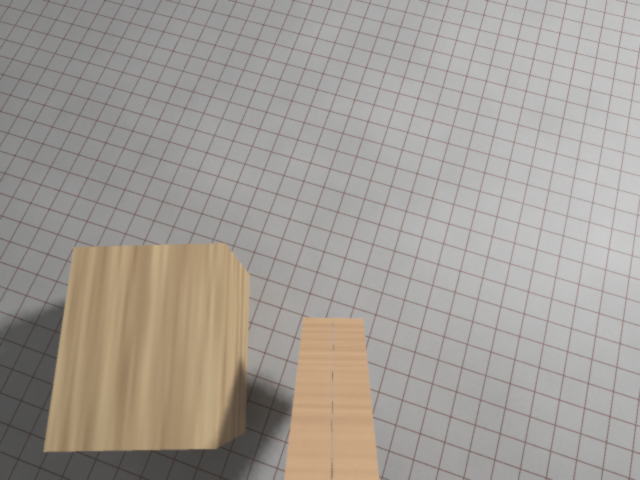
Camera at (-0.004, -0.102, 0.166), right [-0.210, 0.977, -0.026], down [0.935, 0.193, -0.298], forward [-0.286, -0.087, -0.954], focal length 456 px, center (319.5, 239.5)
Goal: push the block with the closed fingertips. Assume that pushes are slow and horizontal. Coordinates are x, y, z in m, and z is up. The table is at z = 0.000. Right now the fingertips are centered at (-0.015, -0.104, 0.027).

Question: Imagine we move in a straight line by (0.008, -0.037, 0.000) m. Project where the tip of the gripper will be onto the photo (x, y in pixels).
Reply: (205, 345)

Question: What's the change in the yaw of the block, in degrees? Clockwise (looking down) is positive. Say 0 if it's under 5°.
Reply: 0
